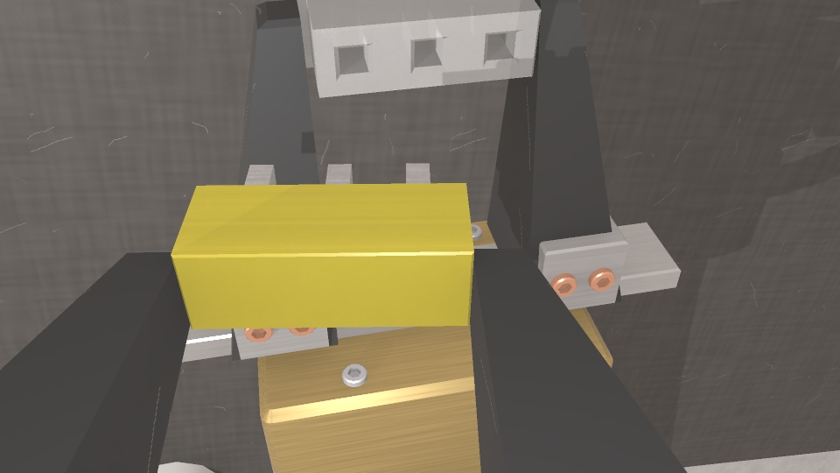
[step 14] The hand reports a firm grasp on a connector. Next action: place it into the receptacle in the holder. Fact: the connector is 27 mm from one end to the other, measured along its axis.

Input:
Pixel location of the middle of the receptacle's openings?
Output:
(429, 55)
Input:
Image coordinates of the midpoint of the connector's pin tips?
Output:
(340, 173)
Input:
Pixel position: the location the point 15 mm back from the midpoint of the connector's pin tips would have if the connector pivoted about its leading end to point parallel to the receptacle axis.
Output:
(353, 238)
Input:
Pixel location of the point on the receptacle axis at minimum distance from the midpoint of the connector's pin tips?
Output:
(445, 93)
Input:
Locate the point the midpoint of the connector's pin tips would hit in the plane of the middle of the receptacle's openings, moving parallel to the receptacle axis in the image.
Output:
(332, 132)
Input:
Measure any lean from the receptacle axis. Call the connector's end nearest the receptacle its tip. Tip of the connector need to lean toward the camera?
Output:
Yes
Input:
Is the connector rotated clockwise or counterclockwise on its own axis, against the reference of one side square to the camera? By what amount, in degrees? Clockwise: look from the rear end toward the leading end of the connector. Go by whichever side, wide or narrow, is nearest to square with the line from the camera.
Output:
9 deg counterclockwise
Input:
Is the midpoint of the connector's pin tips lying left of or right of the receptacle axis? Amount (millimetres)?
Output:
18.7 mm left
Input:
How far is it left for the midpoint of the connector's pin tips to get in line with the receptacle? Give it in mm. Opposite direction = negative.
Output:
-18.7
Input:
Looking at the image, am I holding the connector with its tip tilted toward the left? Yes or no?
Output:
No
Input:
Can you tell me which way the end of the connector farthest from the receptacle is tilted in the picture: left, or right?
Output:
Left
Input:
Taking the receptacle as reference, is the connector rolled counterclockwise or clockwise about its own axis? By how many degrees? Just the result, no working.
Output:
0 deg
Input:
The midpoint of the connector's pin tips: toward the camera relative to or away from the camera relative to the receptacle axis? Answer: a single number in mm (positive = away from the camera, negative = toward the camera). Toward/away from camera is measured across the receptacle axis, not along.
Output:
8.6
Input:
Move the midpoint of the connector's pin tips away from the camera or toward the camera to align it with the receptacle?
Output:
toward
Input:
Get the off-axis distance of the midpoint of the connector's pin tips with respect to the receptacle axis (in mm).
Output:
20.6
